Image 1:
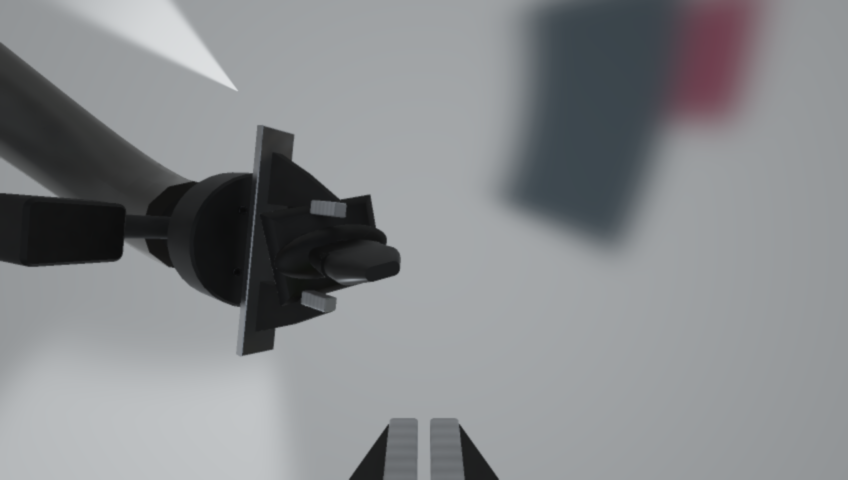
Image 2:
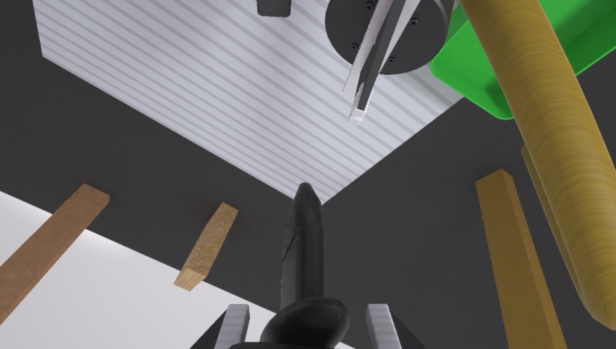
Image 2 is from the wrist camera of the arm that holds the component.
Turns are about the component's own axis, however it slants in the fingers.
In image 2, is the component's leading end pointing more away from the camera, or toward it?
Away
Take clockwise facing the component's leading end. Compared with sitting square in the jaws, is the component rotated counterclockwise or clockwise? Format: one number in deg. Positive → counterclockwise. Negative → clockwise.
+17
